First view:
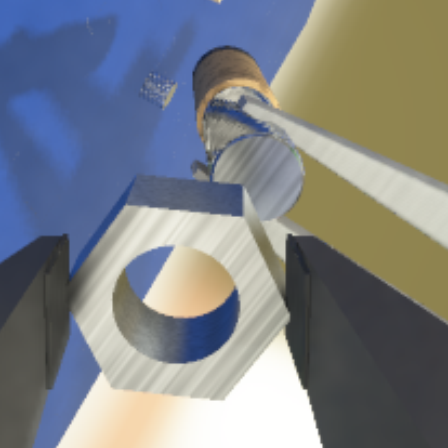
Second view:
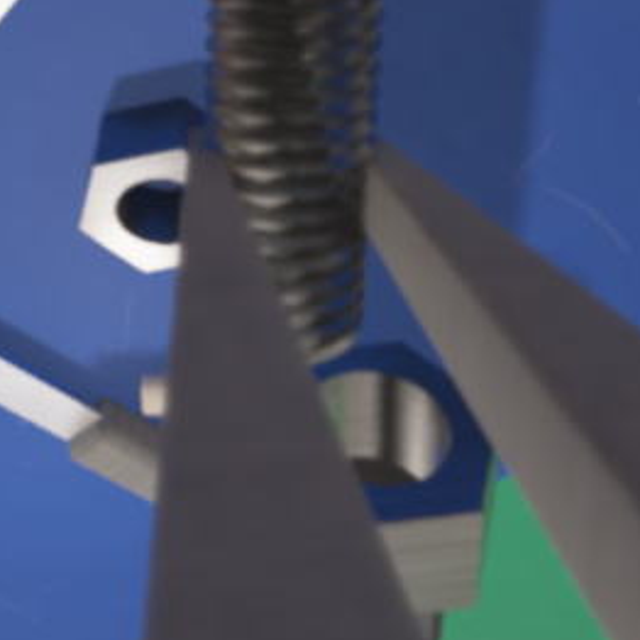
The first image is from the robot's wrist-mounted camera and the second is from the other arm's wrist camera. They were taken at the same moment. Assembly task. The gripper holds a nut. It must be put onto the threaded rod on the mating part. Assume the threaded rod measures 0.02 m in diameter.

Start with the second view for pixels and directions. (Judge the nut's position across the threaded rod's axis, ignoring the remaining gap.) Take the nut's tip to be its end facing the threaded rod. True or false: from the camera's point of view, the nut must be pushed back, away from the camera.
False
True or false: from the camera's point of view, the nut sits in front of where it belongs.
False
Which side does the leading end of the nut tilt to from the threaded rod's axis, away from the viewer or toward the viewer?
Toward
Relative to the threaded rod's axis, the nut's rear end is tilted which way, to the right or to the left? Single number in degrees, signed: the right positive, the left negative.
2
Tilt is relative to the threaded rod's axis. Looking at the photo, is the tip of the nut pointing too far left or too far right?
It's pointing too far left.
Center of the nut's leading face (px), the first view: (182, 264)
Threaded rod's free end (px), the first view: (257, 179)
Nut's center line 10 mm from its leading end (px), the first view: (178, 287)
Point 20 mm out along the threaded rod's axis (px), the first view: (266, 210)
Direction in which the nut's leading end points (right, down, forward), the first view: [0.07, -0.25, 0.97]
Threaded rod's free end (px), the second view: (282, 315)
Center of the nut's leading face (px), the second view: (374, 425)
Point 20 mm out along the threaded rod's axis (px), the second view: (278, 442)
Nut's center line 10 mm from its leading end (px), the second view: (372, 477)
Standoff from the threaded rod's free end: 26.0 mm
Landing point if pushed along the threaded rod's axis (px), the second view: (385, 269)
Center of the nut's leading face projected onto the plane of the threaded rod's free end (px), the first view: (181, 218)
